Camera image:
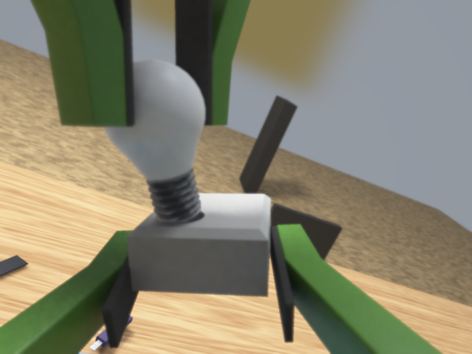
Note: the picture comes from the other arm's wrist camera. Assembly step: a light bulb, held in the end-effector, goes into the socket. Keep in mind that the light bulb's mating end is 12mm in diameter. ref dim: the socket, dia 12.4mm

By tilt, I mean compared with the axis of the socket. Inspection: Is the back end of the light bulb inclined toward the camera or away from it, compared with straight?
The back end is inclined 10° toward the camera.
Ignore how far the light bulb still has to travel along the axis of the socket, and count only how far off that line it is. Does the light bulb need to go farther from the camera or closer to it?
Farther from the camera, by 1.5 mm.
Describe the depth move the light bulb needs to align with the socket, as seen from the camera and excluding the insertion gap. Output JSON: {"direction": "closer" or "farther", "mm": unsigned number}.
{"direction": "farther", "mm": 1.5}
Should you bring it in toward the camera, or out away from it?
Out away from it
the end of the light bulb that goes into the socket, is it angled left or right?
right
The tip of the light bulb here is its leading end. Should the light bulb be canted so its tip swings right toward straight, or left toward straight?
Left
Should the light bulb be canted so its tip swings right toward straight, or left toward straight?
Left
